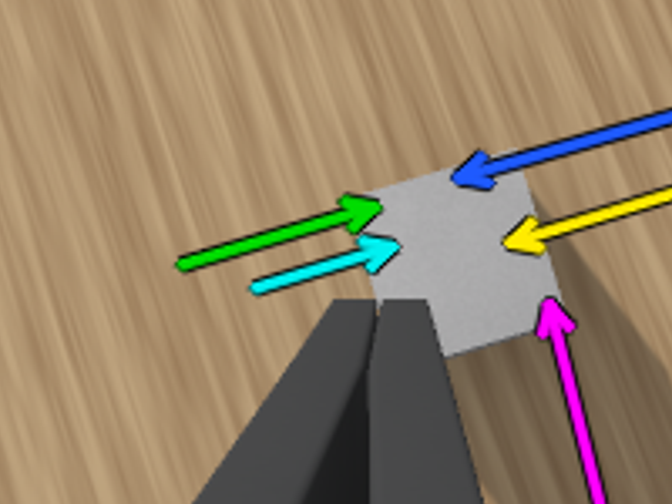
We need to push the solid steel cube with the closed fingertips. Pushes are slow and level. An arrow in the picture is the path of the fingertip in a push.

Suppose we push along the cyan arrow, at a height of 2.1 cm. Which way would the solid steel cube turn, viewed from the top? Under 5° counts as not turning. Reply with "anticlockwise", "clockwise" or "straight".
clockwise
